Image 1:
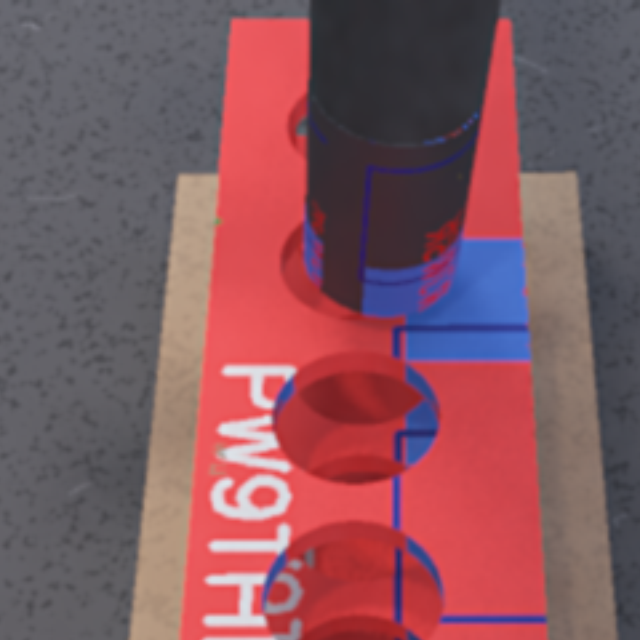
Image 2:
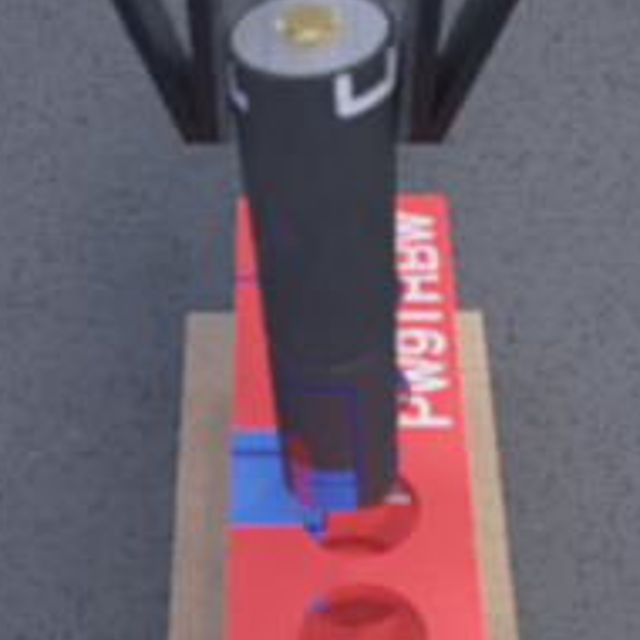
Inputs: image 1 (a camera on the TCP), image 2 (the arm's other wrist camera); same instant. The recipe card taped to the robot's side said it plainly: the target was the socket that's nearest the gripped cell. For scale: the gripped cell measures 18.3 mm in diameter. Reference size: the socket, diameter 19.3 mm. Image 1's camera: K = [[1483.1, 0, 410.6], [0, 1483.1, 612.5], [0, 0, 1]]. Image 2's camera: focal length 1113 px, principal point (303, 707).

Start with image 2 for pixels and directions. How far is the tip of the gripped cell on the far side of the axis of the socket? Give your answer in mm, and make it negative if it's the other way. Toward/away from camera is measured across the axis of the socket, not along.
3
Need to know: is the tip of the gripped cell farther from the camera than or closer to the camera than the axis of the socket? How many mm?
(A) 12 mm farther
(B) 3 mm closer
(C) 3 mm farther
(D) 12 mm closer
C
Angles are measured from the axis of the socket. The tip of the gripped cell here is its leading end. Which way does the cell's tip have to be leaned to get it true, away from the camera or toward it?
Away
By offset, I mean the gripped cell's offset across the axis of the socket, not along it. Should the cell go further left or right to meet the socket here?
right
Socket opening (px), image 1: (358, 260)
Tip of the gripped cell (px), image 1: (380, 256)
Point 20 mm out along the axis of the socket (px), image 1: (353, 130)
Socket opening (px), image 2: (358, 507)
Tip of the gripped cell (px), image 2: (340, 470)
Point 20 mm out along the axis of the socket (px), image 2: (364, 418)
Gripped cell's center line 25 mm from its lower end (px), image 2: (331, 338)
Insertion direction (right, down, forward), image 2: [0.00, 0.46, 0.89]
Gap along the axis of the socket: 4 mm
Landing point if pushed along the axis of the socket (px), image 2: (340, 488)
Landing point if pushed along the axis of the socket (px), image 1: (381, 282)
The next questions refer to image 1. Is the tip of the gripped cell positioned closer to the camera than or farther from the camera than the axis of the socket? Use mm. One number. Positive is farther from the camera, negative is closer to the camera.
-4
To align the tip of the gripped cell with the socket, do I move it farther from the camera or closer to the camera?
Farther
